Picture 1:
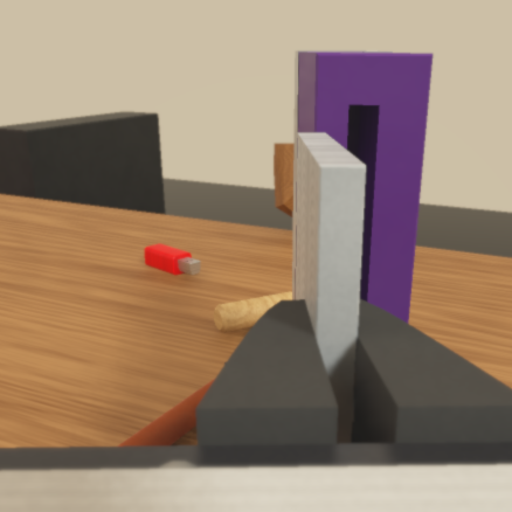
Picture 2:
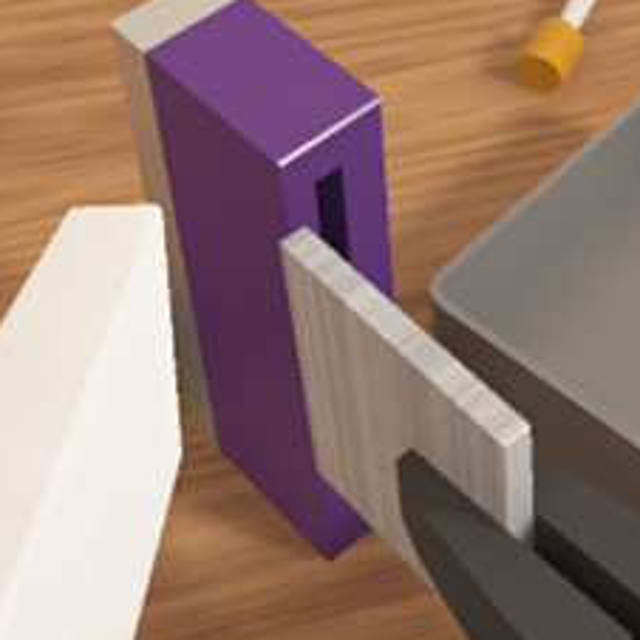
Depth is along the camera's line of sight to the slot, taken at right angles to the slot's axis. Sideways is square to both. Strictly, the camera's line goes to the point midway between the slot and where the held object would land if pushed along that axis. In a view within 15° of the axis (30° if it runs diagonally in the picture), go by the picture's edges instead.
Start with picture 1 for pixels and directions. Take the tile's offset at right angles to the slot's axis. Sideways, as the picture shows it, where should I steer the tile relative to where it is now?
Further right
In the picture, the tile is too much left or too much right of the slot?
Too much left
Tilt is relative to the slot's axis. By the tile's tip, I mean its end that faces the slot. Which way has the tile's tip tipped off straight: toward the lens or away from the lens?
Away from the lens, by 3°.
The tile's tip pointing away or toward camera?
away
